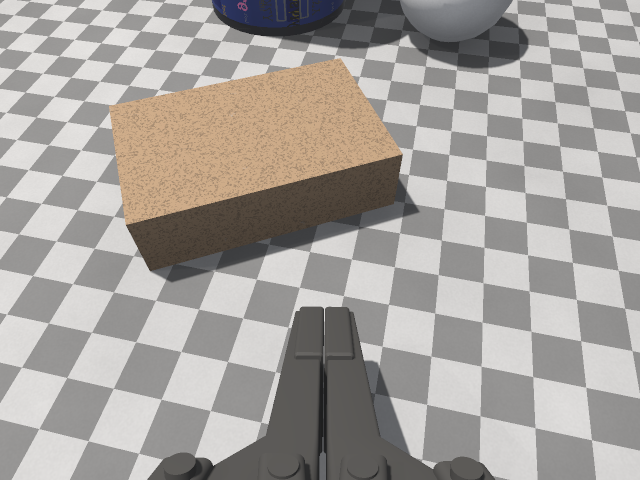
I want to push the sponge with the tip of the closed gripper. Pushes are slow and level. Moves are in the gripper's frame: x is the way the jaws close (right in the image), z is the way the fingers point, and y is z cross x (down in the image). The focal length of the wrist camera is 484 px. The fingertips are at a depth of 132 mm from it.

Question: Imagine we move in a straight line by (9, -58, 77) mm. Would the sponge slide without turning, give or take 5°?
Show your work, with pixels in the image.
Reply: The push goes from (324, 350) to (348, 120).
In the image, it goes mostly up.
The center of mass is at (253, 155).
The push's line passes right of the center of mass.
Pushing up, right of the center of mass, turns it counterclockwise.
Answer: No

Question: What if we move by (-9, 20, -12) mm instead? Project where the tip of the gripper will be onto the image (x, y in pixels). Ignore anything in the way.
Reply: (289, 442)

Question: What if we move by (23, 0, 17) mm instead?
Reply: (401, 323)

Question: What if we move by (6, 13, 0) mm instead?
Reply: (343, 391)

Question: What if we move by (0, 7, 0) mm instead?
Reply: (323, 373)
